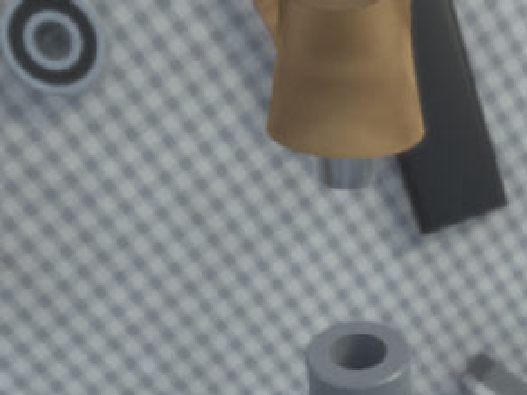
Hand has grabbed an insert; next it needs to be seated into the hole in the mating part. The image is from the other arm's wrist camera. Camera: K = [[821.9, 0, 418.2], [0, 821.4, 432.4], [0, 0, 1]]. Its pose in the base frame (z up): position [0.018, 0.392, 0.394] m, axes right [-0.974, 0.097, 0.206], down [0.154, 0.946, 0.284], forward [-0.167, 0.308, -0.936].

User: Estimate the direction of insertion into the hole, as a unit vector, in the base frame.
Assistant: [0.00, 0.89, -0.45]
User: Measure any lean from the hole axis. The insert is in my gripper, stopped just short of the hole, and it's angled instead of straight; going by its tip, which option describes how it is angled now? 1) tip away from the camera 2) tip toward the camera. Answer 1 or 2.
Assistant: 2
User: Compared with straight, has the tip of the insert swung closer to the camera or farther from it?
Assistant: closer
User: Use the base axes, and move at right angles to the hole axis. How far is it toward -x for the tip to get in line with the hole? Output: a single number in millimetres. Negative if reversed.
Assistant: 0.0
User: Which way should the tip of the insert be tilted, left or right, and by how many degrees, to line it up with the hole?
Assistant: Right, 2.7 degrees
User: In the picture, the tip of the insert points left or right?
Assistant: left
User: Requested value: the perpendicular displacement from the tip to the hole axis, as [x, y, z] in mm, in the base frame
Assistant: [0.0, 0.9, 1.9]
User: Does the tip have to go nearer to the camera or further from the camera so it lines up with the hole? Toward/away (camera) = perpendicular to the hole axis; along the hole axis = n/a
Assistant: Nearer
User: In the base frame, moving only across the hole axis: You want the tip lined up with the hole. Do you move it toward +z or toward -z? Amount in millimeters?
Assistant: +z, 1.9 mm
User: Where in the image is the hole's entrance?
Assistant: (358, 351)
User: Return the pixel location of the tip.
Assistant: (346, 177)
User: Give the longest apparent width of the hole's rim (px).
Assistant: 58 px
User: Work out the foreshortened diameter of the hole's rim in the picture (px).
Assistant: 36 px
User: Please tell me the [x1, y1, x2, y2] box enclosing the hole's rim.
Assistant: [329, 333, 387, 369]
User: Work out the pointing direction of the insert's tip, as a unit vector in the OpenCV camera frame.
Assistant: [-0.05, 0.76, 0.65]
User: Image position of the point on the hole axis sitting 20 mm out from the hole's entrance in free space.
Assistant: (351, 224)
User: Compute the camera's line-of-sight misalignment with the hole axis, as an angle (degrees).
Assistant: 51.5°
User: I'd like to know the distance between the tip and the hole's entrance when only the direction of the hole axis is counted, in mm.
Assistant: 25.3 mm
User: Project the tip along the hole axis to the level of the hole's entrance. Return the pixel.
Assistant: (355, 342)
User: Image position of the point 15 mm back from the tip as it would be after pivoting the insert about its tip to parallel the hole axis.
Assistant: (338, 49)
